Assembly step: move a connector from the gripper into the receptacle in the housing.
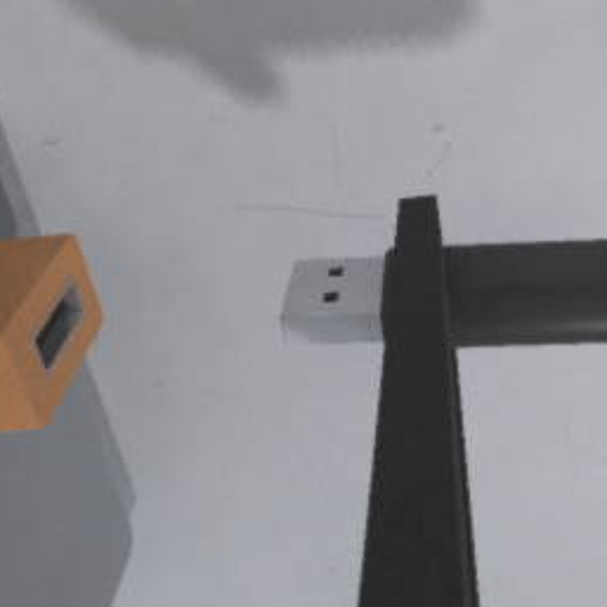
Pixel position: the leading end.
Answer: (289, 300)
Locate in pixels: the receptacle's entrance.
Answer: (59, 325)
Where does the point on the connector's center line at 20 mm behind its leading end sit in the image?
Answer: (451, 295)
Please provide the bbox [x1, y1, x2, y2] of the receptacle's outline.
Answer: [33, 282, 82, 371]
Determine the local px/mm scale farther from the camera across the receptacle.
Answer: 3.8
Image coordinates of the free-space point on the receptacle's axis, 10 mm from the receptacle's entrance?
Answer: (136, 319)
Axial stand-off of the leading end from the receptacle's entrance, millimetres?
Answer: 29.6 mm
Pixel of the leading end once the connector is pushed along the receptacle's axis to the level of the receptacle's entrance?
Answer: (59, 319)
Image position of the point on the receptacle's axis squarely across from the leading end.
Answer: (290, 307)
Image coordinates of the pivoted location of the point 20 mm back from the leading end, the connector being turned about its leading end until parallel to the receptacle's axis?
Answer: (451, 288)
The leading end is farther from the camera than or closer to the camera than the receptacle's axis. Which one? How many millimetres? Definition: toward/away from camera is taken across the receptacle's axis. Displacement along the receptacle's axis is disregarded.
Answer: 0.0 mm
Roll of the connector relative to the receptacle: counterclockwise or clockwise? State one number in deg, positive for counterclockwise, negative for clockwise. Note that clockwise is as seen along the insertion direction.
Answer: 1
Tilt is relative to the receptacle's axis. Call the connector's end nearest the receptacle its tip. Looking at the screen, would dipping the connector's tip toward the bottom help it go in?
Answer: Yes
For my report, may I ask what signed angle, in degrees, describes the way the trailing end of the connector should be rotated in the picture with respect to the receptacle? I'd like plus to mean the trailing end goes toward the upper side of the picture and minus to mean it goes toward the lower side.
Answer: +2°
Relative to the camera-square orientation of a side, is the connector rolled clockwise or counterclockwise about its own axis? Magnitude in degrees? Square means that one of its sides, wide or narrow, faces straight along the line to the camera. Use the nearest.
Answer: 36 degrees counterclockwise
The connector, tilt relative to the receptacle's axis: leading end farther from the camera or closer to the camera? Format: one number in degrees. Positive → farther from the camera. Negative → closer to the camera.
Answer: -1
